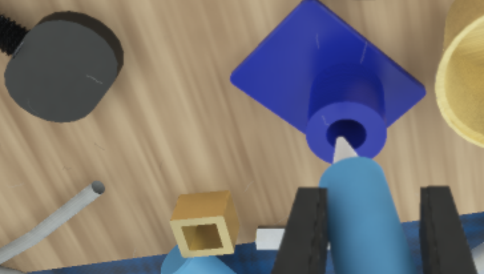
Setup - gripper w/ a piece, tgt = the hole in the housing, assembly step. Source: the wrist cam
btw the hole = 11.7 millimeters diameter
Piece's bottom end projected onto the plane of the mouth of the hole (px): (341, 123)
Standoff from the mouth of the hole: 7.2 mm
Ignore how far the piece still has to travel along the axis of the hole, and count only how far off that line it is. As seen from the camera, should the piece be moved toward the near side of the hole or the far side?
far
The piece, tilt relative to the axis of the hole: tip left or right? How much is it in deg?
11° left
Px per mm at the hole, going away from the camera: 2.7
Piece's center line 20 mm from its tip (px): (354, 191)
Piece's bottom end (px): (340, 139)
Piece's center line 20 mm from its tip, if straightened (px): (338, 193)
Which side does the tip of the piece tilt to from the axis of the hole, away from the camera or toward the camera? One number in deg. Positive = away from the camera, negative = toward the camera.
1
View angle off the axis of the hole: 39°
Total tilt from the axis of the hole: 11°
